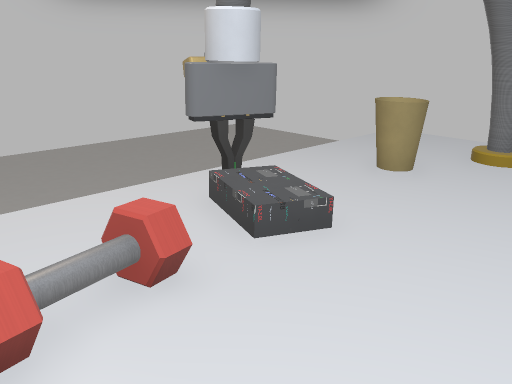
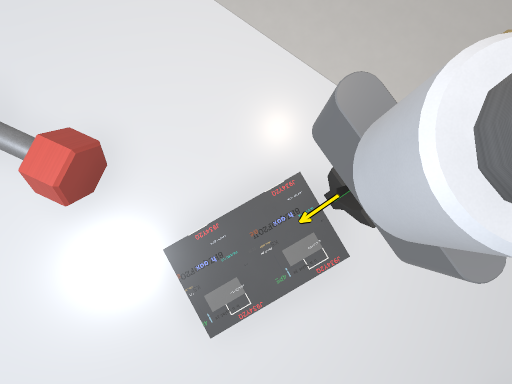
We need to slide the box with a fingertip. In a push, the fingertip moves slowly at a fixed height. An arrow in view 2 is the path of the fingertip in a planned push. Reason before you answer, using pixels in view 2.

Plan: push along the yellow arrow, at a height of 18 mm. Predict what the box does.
Center of mass: (256, 250)
Path: (337, 196) to (301, 221)
Looking along the push, its line passes 1 mm left of the center of mass.
That leaves almost no lever to turn it.
Answer: It slides along with almost no turn.
